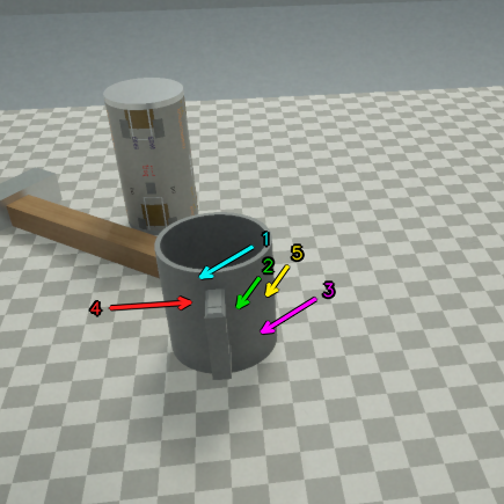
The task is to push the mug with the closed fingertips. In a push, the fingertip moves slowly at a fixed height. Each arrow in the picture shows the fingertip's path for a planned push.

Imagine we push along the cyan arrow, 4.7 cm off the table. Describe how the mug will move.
It slides, and turns counterclockwise by about 25° (seen from above).
